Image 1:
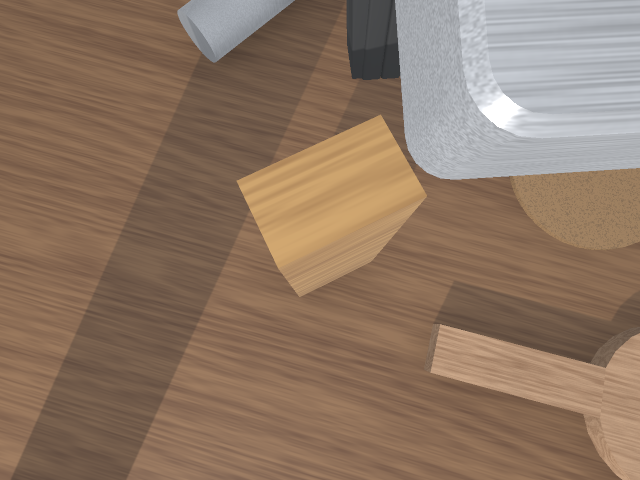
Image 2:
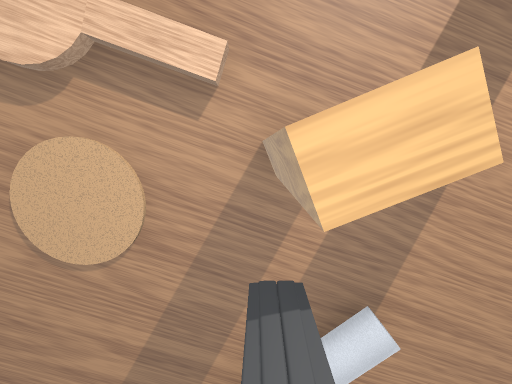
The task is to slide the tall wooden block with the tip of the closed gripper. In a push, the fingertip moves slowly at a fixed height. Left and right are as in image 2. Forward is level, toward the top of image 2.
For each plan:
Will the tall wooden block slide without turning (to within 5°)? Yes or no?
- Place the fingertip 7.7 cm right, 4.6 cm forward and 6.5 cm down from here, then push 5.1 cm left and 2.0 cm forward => No
